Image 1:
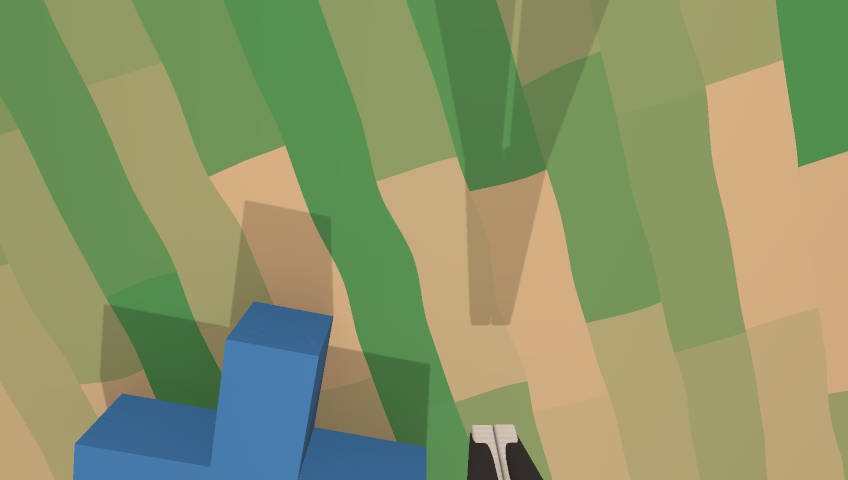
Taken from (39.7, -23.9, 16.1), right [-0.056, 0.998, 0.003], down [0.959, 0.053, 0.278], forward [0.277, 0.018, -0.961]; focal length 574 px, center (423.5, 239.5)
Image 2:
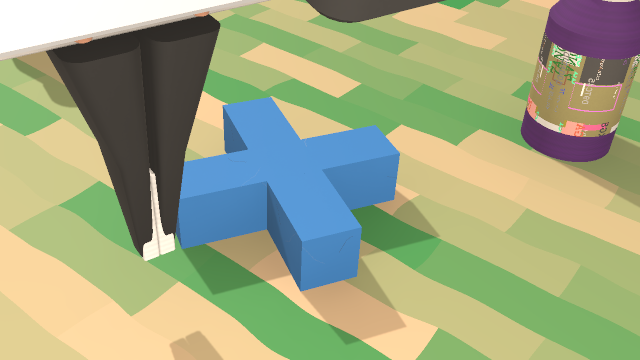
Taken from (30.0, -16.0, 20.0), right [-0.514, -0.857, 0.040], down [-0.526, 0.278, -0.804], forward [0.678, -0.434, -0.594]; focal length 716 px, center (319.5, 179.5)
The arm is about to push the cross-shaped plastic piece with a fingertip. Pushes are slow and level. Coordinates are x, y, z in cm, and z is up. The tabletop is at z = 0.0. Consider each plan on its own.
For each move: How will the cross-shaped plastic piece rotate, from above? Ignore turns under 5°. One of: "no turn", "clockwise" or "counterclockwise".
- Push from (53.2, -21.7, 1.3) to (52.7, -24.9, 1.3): no turn
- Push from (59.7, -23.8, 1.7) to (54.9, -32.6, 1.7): clockwise
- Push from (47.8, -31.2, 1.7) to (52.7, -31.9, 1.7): counterclockwise
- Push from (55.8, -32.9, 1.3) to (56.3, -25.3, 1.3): counterclockwise
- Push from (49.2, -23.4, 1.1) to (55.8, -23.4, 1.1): clockwise
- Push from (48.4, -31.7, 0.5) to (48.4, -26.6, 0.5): clockwise
